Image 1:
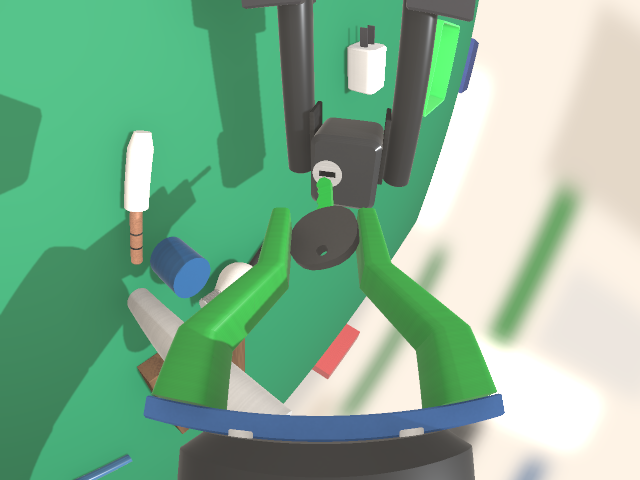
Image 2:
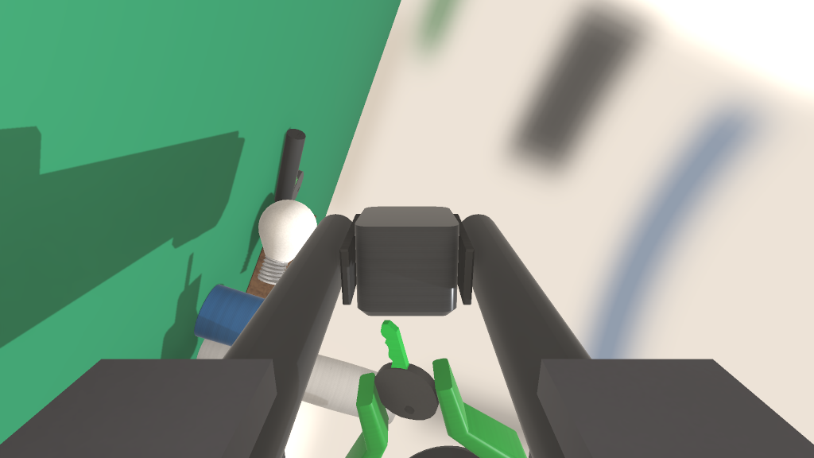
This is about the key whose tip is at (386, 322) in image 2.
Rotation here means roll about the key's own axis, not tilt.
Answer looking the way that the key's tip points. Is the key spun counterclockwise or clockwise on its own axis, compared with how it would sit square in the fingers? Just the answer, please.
Counterclockwise
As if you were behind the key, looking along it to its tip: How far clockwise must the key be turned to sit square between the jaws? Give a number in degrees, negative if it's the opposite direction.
21.6
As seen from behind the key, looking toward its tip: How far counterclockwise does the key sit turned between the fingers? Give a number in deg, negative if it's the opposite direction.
21.6
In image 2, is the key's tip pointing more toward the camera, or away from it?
Toward
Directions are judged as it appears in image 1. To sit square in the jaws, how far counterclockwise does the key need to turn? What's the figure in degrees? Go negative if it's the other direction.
-21.6
